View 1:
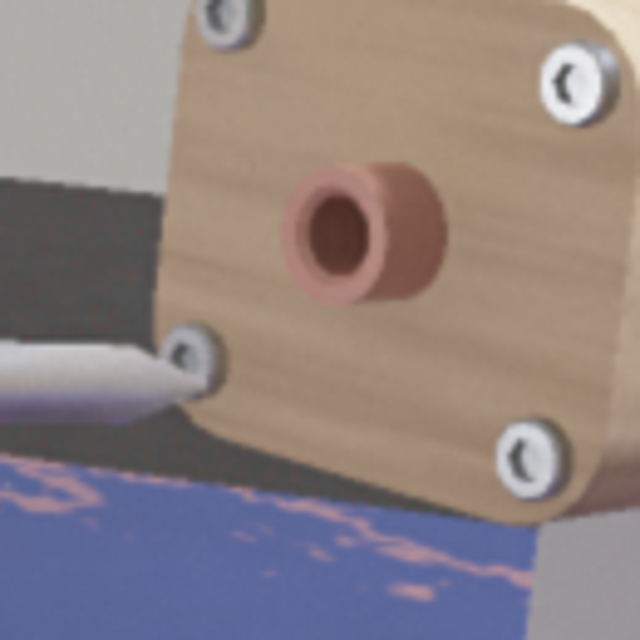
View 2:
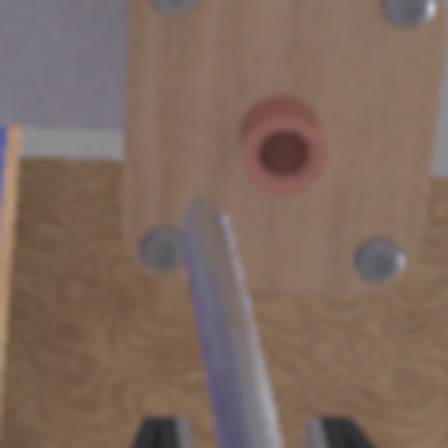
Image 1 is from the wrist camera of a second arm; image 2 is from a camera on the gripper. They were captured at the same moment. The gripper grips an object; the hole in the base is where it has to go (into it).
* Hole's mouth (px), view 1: x=332, y=236
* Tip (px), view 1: x=203, y=385
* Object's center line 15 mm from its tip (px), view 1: x=53, y=383
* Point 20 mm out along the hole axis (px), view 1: x=139, y=250
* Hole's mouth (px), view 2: x=283, y=156
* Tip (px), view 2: x=197, y=195
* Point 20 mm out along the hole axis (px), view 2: x=294, y=232
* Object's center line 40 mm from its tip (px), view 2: x=238, y=387
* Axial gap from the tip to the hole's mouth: 12 mm
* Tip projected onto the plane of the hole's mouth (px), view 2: x=196, y=152
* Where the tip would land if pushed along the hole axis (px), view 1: x=316, y=373
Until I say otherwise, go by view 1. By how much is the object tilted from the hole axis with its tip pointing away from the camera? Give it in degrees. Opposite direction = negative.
+1
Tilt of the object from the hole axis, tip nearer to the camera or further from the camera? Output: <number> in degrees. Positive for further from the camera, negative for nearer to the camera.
+1
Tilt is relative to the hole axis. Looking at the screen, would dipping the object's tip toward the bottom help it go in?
No
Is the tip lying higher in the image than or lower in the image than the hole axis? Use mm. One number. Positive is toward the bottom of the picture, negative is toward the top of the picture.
+10
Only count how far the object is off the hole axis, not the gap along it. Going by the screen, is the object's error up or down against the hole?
The error is down on the screen.
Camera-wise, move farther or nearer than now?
Nearer
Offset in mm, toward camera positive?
-3 mm
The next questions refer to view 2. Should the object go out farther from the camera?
Yes
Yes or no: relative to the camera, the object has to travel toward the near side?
No
